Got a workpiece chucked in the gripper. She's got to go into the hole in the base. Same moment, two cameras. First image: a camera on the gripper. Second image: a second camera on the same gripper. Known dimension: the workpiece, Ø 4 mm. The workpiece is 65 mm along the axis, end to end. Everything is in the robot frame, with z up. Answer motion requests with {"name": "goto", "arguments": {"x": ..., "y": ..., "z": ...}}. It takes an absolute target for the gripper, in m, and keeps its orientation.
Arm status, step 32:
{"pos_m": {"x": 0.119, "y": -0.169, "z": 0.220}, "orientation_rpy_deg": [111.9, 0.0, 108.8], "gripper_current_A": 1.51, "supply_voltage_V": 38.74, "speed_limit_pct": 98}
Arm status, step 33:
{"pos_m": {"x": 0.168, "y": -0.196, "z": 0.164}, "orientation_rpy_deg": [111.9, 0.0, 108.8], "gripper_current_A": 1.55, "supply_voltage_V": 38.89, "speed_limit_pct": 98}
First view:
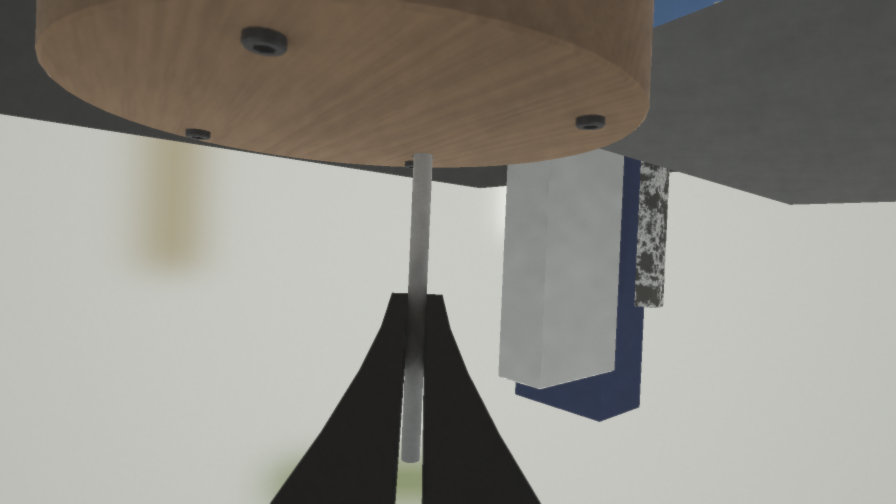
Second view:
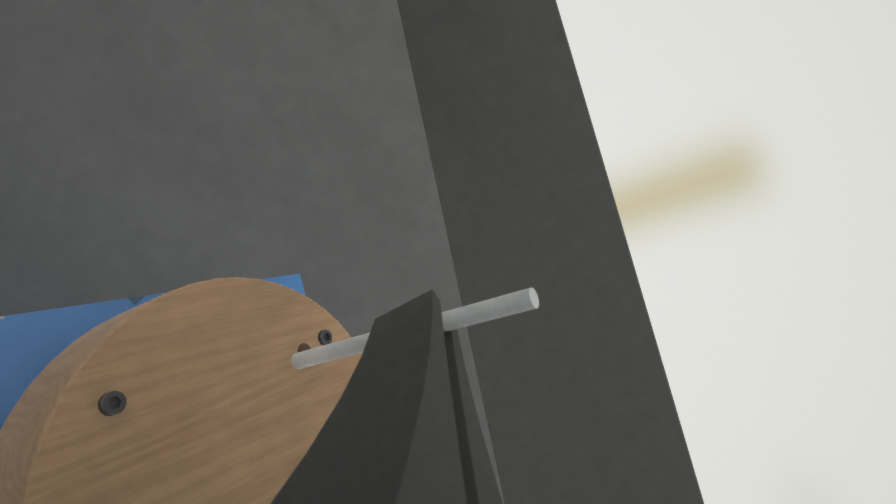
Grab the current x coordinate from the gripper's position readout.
0.168

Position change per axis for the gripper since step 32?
{"x": 0.049, "y": -0.027, "z": -0.056}

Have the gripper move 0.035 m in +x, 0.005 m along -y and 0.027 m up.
{"name": "goto", "arguments": {"x": 0.203, "y": -0.201, "z": 0.191}}
